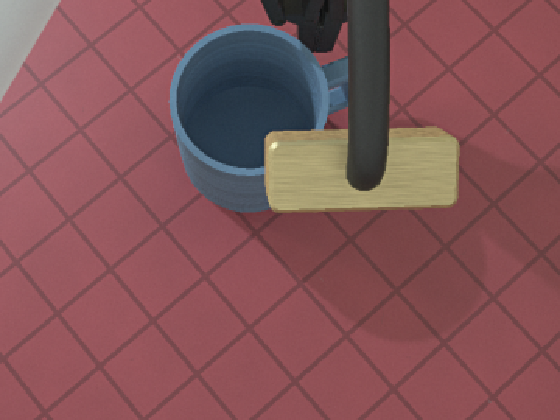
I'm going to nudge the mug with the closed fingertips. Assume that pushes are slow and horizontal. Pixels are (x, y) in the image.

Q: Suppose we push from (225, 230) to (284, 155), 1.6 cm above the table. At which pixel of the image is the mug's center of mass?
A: (258, 123)

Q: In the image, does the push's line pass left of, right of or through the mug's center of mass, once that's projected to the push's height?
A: Right of it

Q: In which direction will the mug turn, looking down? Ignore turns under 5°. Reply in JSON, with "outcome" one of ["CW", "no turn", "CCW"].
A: {"outcome": "CCW"}
